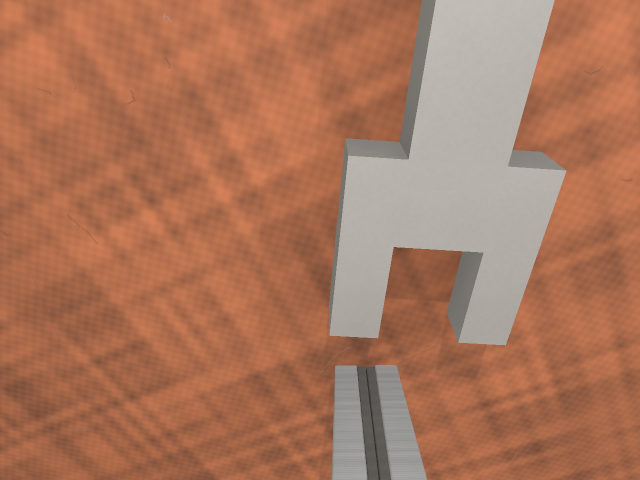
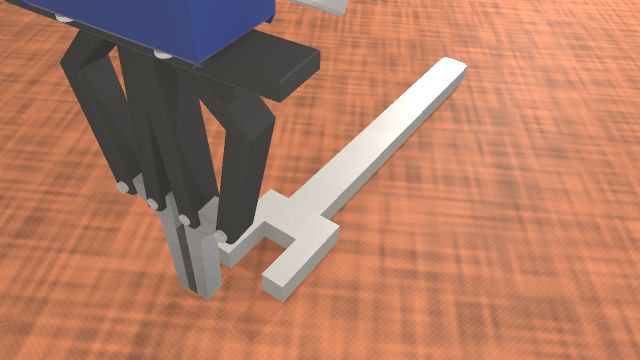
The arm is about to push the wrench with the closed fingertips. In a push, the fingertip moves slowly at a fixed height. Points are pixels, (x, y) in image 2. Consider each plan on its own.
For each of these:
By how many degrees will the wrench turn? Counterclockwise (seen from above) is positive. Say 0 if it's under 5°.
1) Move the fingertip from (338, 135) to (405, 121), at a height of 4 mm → -9
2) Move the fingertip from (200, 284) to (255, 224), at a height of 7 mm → 0
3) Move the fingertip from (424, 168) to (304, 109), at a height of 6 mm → 31
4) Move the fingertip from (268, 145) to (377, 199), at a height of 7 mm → 19
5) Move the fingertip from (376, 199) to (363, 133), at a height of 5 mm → 0
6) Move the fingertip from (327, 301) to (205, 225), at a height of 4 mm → -24
